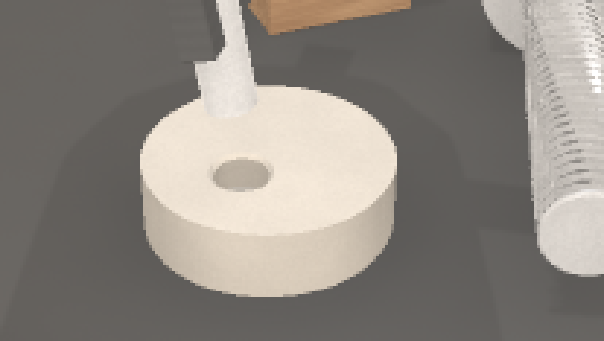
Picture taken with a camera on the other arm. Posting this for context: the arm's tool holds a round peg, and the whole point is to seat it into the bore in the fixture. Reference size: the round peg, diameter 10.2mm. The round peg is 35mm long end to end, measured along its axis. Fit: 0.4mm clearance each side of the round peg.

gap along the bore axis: 14 mm
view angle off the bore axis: 54 deg
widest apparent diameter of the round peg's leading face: 54 px
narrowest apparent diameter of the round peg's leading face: 28 px

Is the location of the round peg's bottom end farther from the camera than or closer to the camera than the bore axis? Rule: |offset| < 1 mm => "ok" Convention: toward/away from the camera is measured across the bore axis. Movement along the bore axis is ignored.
farther

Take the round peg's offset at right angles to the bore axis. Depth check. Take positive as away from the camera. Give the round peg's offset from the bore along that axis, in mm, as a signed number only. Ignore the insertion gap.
+2
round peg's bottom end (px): (231, 103)
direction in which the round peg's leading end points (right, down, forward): [0.11, 0.84, 0.53]
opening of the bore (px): (241, 172)

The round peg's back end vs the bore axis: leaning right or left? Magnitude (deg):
left, 9 deg

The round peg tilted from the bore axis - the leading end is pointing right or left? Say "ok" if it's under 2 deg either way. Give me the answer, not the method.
right
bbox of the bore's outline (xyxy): [213, 155, 269, 189]
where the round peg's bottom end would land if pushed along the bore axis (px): (232, 165)
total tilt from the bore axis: 9 deg
